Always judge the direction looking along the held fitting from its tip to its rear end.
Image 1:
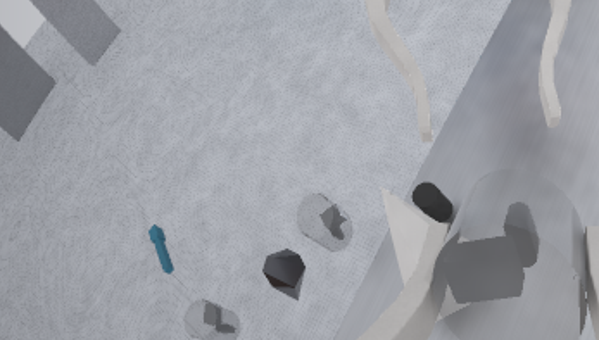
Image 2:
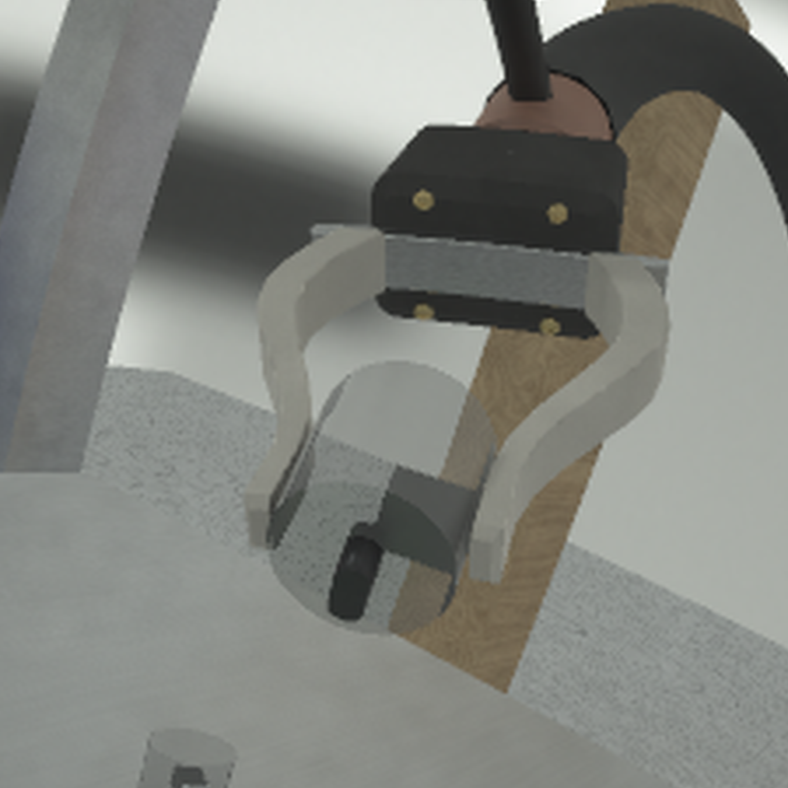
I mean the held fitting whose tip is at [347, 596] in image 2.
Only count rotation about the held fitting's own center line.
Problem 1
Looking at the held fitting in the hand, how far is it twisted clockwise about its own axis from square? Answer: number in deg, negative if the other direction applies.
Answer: 14
